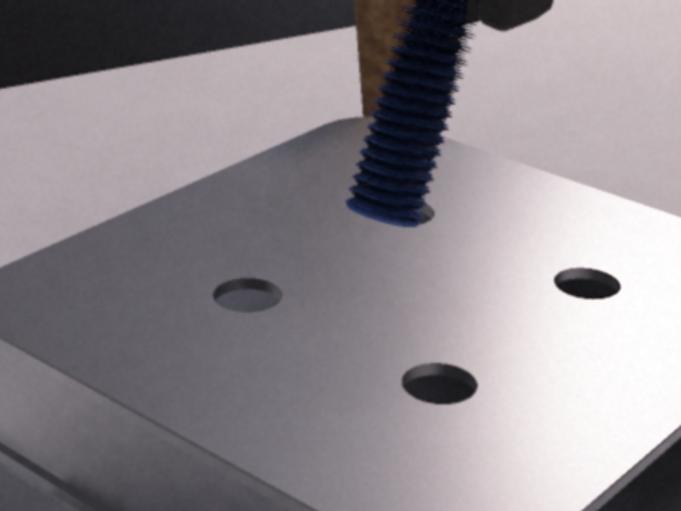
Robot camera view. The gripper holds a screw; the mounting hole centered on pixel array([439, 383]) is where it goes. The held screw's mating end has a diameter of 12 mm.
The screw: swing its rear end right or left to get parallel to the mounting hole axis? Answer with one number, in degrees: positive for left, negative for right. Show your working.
Leading end at [382, 215]
30 mm back along its center line: [440, 15]
If it were straight, that would be at [392, 19]
The difference has a component of 46.9 px right
At about 7.12 px/mm, that's 46.9 / 7.12 = 6.6 mm
Its rear end leans asin(6.6 / 30) = 13° that way, so its leading end points left
Answer: 13

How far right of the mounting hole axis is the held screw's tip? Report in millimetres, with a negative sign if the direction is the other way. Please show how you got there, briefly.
Leading end at [382, 215], mounting hole at [439, 383]
Gap along the axis ≈ 37.2 mm
Pushed straight in, it lands at [371, 420]
Its miss has a component of 65.2 px left
Scale that way ≈ 5.97 px/mm
Offset = 65.2 / 5.97 = 10.9 mm
Answer: -10.9

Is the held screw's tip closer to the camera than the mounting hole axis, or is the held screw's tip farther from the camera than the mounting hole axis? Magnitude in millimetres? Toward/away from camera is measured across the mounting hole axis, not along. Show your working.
Leading end at [382, 215], mounting hole at [439, 383]
Gap along the axis ≈ 37.2 mm
Pushed straight in, it lands at [371, 420]
Its miss has a component of 41.8 px closer to the camera
Scale that way ≈ 3.31 px/mm
Offset = 41.8 / 3.31 = 12.6 mm
Answer: Closer, 12.6 mm

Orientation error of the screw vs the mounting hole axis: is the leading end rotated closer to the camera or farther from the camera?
Closer

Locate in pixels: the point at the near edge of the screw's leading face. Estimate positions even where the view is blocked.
[383, 223]

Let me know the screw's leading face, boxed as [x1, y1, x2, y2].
[345, 203, 418, 228]

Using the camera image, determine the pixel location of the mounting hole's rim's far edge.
[440, 362]

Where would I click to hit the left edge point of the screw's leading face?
[345, 205]

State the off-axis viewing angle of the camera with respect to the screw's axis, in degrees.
80°

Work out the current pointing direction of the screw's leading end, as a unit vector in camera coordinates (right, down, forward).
[-0.26, 0.92, 0.30]

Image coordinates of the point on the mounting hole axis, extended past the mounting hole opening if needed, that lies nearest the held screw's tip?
[455, 183]

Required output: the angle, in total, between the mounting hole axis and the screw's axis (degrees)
21°

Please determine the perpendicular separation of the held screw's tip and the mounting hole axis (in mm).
16.7 mm
